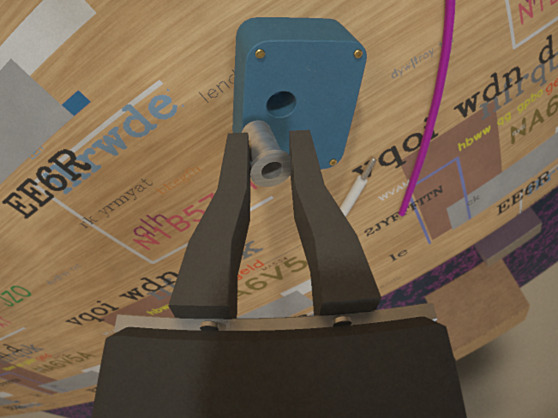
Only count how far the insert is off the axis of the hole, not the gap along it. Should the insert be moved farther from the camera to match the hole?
No

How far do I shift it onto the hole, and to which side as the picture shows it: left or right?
14.9 mm to the right

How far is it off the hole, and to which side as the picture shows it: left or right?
14.9 mm to the left

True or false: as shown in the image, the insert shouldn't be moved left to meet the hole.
True

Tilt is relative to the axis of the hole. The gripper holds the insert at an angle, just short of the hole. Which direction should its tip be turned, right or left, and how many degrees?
Right, 4 degrees
